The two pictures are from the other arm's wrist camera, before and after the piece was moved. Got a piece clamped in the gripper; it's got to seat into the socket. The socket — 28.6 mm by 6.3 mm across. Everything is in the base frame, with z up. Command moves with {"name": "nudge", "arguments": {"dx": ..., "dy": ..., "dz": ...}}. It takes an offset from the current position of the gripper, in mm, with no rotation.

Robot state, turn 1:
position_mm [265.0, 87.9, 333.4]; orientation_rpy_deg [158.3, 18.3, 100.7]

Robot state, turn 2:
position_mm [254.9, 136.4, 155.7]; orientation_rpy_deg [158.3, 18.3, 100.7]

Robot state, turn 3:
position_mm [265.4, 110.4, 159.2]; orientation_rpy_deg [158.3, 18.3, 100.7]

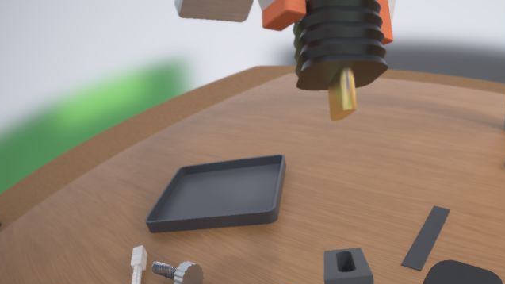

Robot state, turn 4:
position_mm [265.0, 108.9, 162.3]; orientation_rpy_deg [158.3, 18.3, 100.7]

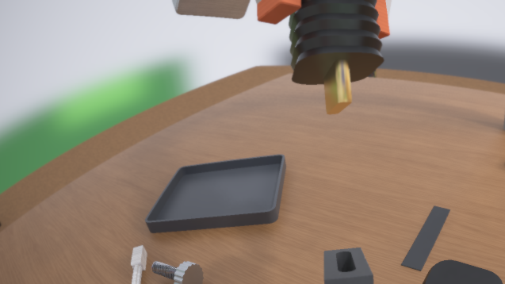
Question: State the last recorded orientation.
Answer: [158.3, 18.3, 100.7]
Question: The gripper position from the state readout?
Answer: [265.0, 108.9, 162.3]
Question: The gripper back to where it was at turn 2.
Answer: {"name": "nudge", "arguments": {"dx": -10.1, "dy": 27.5, "dz": -6.6}}
